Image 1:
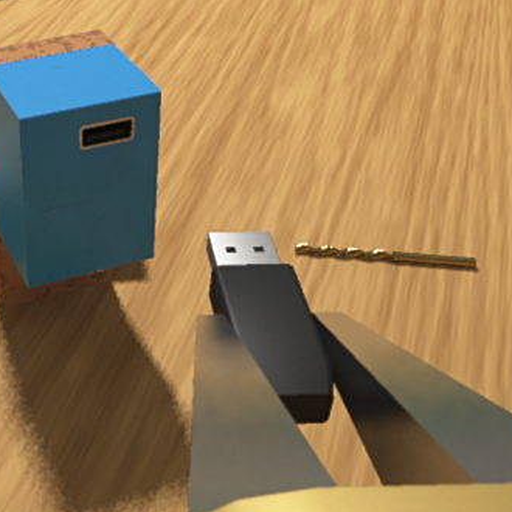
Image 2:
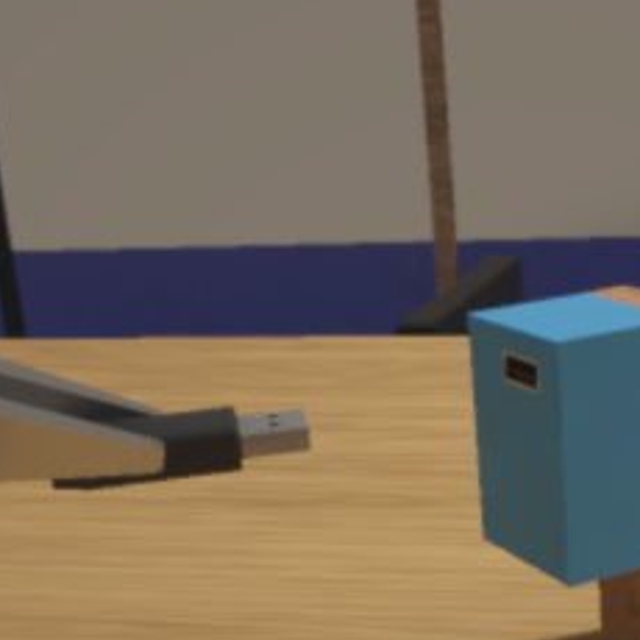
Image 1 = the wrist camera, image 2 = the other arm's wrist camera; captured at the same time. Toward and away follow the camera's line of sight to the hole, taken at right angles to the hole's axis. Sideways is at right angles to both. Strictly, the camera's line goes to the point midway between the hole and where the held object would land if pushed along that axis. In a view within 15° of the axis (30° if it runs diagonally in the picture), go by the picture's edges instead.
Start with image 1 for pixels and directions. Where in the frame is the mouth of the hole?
[107, 133]
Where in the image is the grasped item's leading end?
[237, 240]
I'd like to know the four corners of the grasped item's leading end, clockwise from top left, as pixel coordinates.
[207, 232], [269, 230], [266, 249], [205, 250]
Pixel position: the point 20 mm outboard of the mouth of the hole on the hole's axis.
[142, 175]
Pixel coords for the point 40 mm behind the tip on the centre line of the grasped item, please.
[286, 392]
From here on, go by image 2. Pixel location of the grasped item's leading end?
[307, 428]
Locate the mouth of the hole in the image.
[521, 371]
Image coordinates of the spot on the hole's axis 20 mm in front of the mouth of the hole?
[428, 389]
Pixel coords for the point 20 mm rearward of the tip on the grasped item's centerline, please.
[192, 443]
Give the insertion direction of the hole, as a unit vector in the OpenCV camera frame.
[0.87, -0.21, 0.45]
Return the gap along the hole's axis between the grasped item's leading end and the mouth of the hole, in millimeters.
47.9 mm
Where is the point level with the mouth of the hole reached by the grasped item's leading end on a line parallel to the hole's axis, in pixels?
[541, 381]
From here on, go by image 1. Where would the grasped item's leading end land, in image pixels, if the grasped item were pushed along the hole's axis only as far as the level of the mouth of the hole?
[137, 128]
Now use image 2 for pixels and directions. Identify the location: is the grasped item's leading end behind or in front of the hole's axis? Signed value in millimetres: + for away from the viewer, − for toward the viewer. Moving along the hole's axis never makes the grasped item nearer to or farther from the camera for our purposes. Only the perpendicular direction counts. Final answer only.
-7.3
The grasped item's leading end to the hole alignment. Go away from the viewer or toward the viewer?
Away
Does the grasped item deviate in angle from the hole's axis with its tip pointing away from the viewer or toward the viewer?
Toward
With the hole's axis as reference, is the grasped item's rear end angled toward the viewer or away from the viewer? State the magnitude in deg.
Away, 17°
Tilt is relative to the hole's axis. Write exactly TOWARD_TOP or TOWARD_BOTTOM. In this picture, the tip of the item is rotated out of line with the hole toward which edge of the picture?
TOWARD_BOTTOM
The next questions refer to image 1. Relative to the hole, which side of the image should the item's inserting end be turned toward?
Left
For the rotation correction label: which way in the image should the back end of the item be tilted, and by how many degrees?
Right, 15°
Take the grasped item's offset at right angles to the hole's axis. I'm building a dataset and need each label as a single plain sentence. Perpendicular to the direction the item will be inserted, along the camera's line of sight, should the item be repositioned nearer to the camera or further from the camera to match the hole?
It should be repositioned nearer to the camera.
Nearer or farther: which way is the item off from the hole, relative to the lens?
Farther
